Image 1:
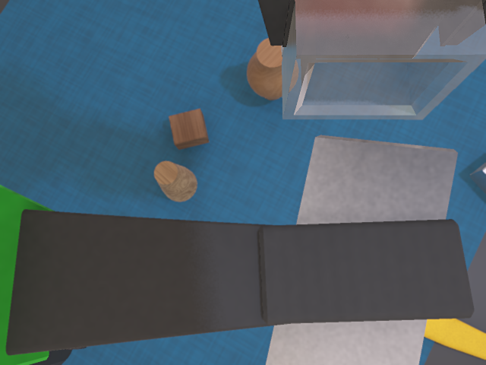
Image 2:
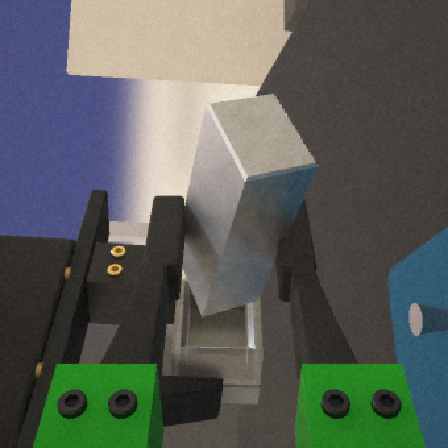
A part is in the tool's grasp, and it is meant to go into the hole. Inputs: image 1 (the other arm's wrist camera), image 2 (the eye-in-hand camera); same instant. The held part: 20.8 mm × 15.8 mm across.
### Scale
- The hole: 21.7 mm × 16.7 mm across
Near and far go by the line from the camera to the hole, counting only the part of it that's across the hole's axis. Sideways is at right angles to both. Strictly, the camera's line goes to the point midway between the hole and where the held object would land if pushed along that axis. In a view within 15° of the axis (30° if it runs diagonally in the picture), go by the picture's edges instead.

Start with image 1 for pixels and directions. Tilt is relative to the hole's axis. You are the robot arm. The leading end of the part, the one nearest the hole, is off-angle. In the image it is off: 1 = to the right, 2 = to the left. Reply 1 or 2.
1
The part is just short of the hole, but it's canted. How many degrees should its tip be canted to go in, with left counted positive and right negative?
+15°
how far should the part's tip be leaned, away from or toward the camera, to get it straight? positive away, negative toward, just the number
+4°
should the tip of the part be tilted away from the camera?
yes
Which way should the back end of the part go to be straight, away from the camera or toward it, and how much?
Toward the camera, 4 degrees.
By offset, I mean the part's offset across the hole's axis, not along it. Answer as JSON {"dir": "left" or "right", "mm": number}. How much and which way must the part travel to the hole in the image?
{"dir": "left", "mm": 2}
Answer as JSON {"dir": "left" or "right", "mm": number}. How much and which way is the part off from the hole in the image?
{"dir": "right", "mm": 2}
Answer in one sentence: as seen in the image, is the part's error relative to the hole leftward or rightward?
Its error is rightward.
